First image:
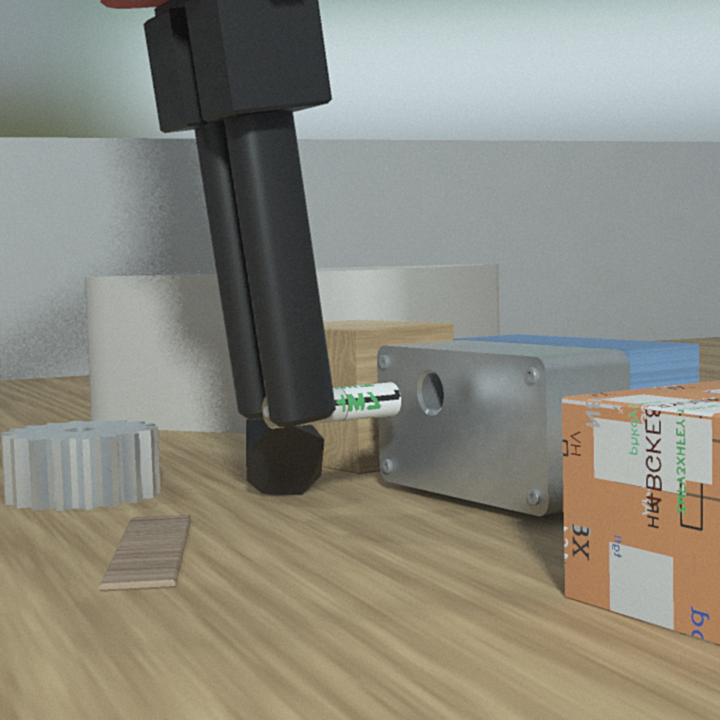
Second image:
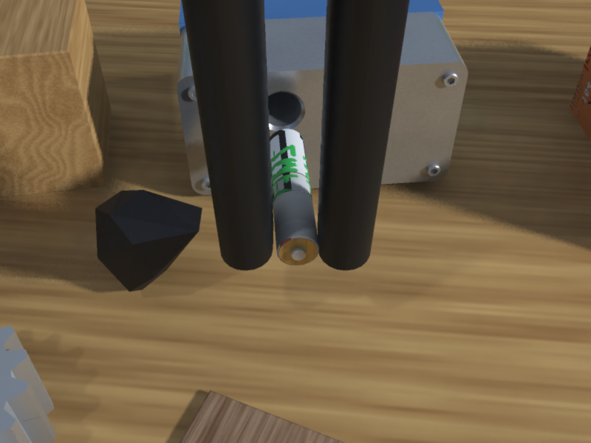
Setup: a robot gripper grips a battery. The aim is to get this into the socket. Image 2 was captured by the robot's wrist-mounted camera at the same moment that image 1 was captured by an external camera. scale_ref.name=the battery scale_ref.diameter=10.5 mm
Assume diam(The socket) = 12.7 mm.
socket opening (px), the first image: (430, 392)
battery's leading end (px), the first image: (392, 398)
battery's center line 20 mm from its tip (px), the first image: (338, 404)
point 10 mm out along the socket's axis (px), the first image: (404, 395)
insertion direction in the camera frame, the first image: [0.84, -0.07, 0.54]
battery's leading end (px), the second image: (285, 142)
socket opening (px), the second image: (281, 111)
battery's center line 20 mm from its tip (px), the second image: (290, 187)
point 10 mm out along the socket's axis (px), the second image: (283, 130)
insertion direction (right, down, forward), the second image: [-0.09, -0.69, 0.71]
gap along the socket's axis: 1.5 cm
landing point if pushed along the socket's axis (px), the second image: (282, 113)
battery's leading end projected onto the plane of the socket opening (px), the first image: (430, 395)
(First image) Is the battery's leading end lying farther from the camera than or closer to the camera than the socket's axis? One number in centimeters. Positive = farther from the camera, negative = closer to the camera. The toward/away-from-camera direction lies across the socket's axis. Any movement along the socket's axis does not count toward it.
0.0
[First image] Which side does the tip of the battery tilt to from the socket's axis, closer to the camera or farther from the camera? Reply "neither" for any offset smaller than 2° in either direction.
neither
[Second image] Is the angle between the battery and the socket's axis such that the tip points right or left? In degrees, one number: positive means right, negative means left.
0
